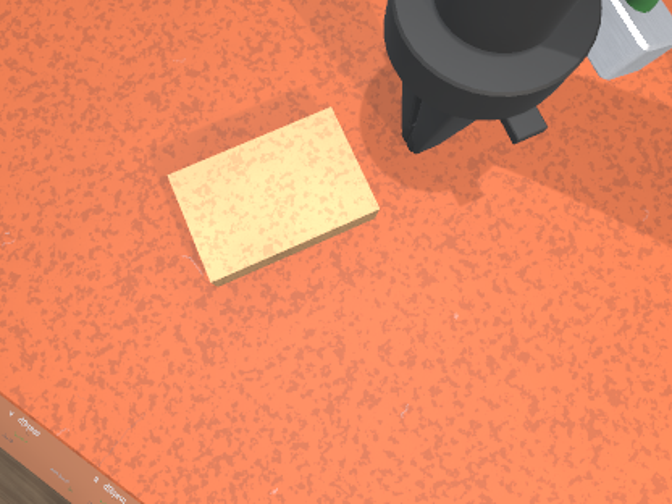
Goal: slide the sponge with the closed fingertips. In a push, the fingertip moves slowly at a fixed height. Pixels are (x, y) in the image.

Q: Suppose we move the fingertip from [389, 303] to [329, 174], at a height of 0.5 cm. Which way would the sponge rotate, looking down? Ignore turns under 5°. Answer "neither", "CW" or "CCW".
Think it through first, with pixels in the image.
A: In the image, it goes mostly up.
The center of mass is at [274, 197].
The push's line passes right of the center of mass.
Pushing up, right of the center of mass, turns it counterclockwise.
Answer: CCW
